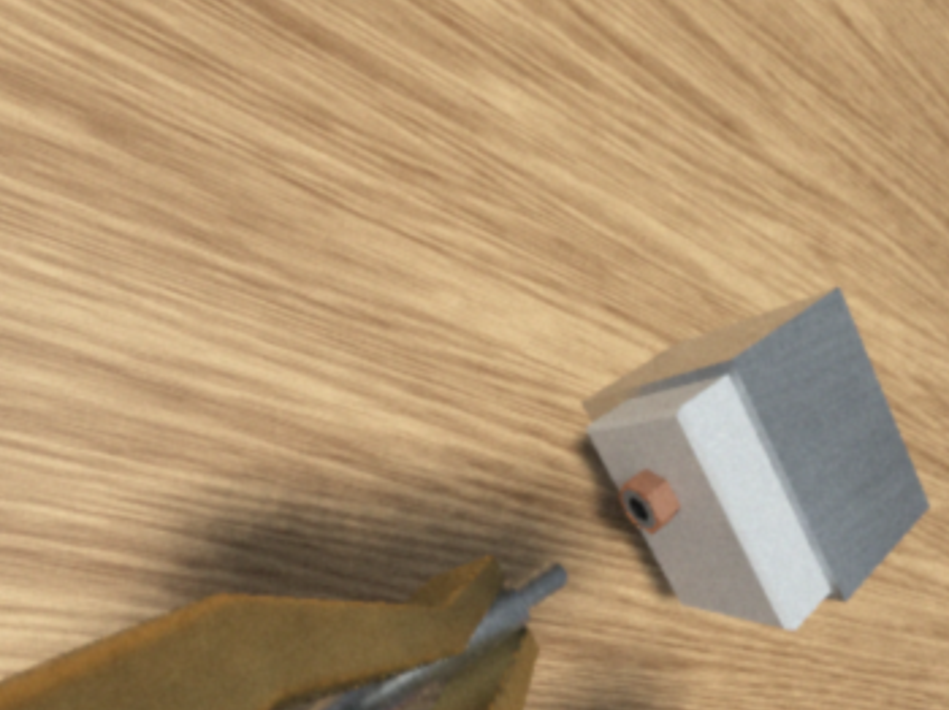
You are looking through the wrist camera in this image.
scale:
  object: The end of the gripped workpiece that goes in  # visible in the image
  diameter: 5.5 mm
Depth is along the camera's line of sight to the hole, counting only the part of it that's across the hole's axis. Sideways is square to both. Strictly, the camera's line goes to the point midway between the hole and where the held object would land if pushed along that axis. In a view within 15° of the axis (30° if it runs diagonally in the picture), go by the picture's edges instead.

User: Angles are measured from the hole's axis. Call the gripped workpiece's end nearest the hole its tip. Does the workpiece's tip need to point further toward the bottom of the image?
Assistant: No

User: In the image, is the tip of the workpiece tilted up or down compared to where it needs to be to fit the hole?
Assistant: down

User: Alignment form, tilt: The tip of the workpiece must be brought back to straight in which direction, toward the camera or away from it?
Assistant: The tip must be brought back 5.8° toward the camera.
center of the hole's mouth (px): (638, 509)
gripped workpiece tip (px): (561, 571)
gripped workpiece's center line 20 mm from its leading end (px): (472, 629)
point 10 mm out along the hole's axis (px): (604, 536)
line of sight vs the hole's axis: 63.6°
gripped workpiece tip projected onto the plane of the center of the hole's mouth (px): (641, 509)
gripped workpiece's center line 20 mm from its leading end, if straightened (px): (475, 638)
